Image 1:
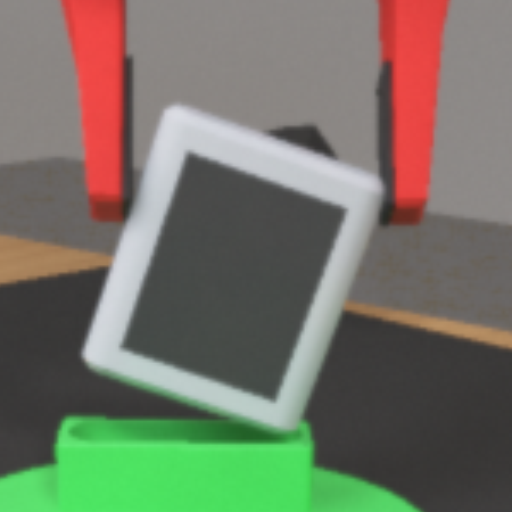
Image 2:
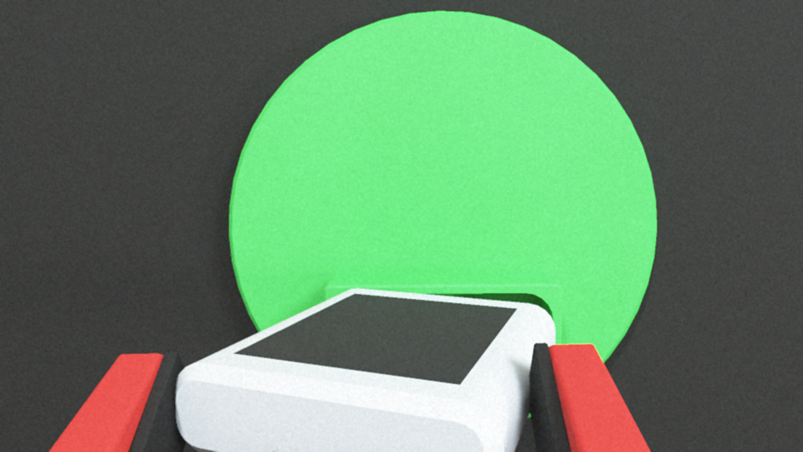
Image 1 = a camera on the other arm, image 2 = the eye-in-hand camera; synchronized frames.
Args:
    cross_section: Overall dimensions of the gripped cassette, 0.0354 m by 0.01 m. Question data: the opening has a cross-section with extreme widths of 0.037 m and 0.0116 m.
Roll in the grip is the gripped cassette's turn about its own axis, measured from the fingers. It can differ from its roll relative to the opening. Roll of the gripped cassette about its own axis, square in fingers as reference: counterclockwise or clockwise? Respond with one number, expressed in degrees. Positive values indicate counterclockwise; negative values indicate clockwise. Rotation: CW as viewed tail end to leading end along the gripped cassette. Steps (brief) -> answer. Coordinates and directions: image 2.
Across its leading end, its midline runs from [441, 347] to [441, 302]
Square in the fingers, that would run from [441, 347] to [440, 302]
So it's rolled about 2° clockwise
Answer: -2
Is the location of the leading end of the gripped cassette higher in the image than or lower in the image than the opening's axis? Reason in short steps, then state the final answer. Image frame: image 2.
Leading end at [441, 324], opening at [442, 327]
Gap along the axis ≈ 6.4 mm
Pushed straight in, it lands at [440, 314]
Its miss has a component of 12.5 px up in the image
Scale that way ≈ 5.82 px/mm
Offset = 12.5 / 5.82 = 2.1 mm
Answer: Higher
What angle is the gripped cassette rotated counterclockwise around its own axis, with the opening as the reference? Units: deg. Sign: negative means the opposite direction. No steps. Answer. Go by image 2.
-1
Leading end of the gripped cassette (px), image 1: [188, 397]
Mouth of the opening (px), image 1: [185, 432]
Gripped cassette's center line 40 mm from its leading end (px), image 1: [274, 155]
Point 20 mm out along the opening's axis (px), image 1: [186, 309]
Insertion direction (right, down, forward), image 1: [-0.02, 0.94, 0.33]
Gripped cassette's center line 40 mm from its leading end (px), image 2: [325, 427]
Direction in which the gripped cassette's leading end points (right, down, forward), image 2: [0.34, -0.10, 0.93]
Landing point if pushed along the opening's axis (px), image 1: [188, 436]
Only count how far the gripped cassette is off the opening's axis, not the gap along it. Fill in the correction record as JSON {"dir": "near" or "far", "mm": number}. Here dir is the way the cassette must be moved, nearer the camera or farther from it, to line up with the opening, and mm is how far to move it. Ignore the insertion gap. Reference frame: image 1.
{"dir": "far", "mm": 2.2}
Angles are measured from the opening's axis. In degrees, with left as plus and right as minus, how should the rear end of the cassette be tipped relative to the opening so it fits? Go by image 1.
+19°
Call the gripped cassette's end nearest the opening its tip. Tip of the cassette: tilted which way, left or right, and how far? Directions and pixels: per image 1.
19° to the left
